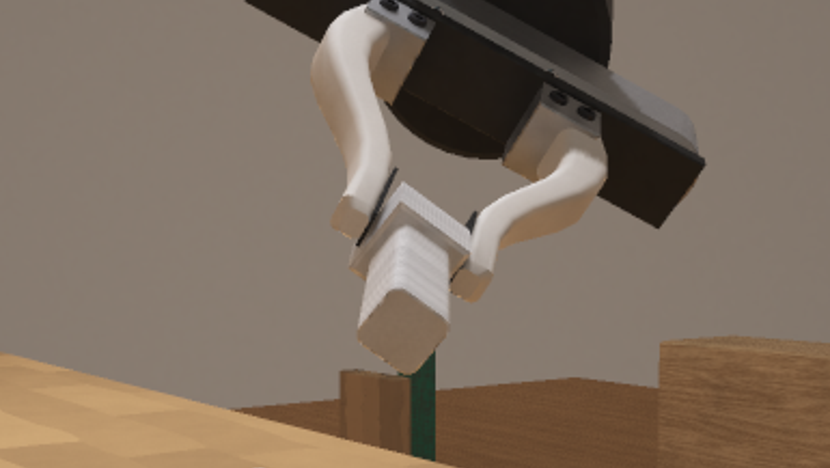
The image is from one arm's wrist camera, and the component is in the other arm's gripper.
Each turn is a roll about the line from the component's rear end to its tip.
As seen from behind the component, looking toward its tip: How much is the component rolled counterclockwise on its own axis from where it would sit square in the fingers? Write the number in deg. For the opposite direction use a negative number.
9
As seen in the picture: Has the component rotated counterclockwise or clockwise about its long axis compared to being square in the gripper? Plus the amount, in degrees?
9 deg clockwise
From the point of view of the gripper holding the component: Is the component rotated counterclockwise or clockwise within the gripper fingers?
Counterclockwise
